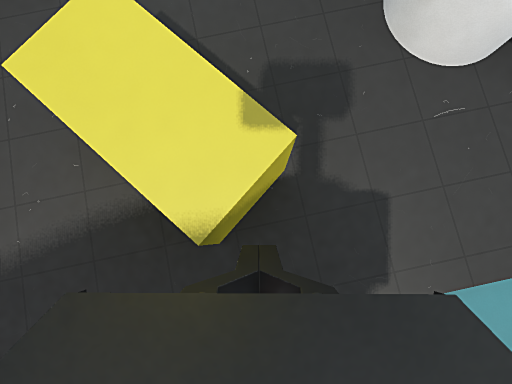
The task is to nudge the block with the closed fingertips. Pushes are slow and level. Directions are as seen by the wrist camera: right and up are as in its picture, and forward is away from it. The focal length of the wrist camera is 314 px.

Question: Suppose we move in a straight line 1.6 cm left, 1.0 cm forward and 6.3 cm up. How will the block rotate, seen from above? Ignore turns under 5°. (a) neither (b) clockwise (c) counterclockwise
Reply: c

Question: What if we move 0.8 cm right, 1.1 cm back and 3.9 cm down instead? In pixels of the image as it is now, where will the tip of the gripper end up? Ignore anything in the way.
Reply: (276, 346)

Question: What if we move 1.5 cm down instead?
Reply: (258, 287)

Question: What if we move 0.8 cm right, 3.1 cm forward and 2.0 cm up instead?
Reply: (272, 212)

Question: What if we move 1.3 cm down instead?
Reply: (259, 282)

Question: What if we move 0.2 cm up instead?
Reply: (259, 252)
